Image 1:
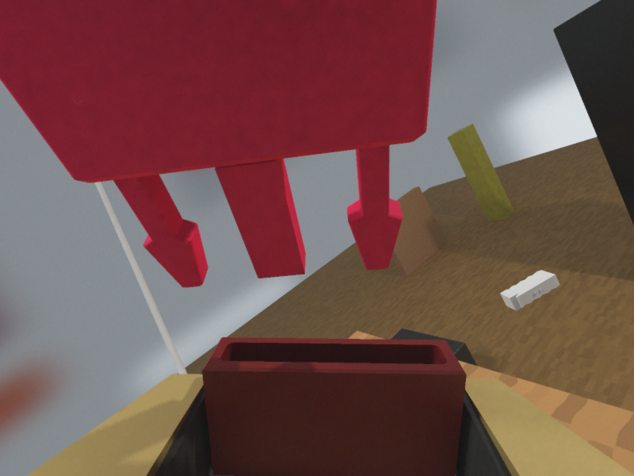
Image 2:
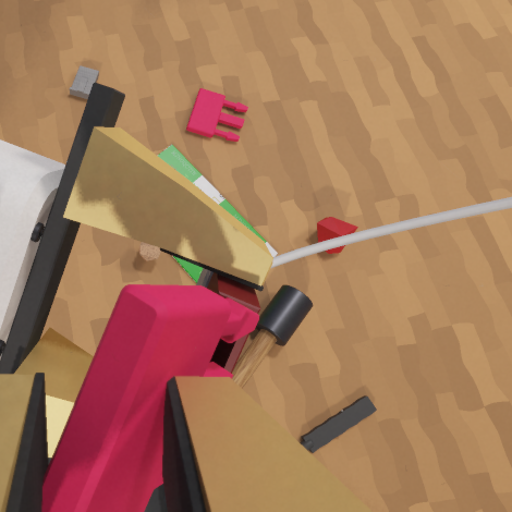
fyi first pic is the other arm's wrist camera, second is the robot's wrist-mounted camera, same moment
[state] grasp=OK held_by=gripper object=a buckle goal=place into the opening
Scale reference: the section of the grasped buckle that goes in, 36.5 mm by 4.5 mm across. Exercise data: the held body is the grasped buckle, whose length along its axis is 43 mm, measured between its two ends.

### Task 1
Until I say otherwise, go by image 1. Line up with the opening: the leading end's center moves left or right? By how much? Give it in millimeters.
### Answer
right, 7.8 mm
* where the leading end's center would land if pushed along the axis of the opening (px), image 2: [215, 349]
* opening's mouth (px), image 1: [332, 352]
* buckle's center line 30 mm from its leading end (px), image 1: [220, 65]
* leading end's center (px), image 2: [216, 384]
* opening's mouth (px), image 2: [205, 378]
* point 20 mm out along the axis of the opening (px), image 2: [205, 431]
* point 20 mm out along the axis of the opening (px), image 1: [332, 239]
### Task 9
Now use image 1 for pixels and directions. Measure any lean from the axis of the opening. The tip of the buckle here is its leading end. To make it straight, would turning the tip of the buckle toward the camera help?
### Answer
Yes
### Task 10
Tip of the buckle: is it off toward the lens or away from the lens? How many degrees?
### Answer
Away from the lens, 28°
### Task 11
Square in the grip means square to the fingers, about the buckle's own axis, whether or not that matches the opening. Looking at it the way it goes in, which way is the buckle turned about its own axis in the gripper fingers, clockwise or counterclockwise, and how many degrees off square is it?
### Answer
28° clockwise
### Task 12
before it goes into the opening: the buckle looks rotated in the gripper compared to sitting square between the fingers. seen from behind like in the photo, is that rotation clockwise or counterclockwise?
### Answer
clockwise
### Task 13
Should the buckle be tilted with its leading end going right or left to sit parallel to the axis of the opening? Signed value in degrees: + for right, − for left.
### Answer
-8
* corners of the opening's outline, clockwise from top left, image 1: [228, 342], [438, 344], [449, 364], [218, 360]
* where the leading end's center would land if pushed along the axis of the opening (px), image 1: [286, 354]
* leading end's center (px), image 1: [283, 267]
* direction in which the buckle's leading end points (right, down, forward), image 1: [0.14, 0.73, 0.67]
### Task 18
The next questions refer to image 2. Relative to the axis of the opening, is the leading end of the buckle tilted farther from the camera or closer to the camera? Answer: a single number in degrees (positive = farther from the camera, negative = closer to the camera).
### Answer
18
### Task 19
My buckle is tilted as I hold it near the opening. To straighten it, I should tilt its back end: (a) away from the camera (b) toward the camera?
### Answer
a
